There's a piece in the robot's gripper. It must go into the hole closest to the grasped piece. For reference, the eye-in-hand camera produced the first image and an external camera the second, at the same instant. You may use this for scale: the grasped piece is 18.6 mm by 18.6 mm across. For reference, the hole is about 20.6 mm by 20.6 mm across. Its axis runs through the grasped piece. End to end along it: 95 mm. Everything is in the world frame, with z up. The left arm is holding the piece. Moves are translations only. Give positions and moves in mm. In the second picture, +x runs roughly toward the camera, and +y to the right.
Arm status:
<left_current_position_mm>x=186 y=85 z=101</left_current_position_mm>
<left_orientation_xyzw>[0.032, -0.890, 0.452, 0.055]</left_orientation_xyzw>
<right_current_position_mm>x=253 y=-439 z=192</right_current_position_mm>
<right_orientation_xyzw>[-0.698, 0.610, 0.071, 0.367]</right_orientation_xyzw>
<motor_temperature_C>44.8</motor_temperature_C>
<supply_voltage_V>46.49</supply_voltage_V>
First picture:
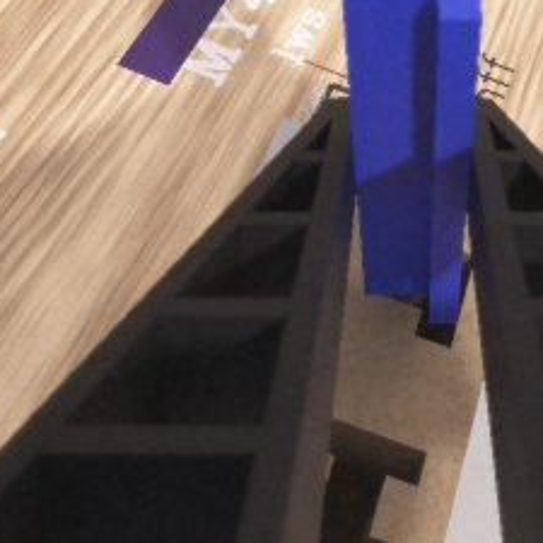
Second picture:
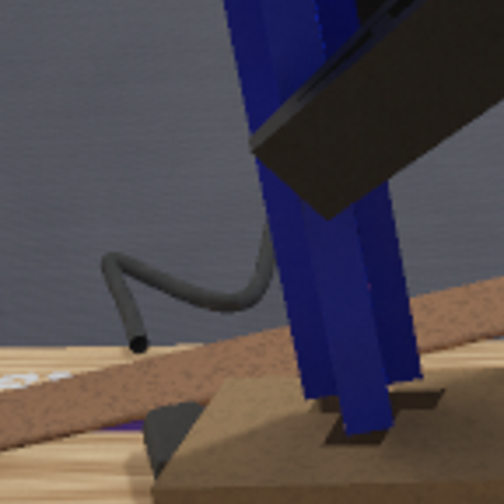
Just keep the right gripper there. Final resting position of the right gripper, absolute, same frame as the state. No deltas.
x=253 y=-439 z=192
